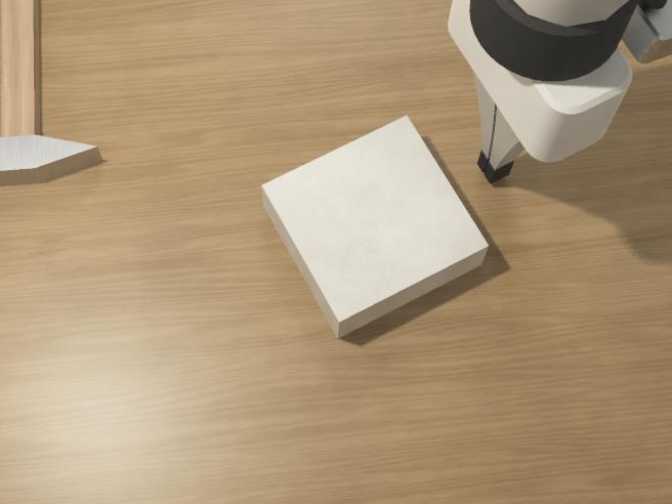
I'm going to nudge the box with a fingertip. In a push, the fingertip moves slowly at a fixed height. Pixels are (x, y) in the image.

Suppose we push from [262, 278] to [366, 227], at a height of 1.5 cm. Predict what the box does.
It slides along with almost no turn.
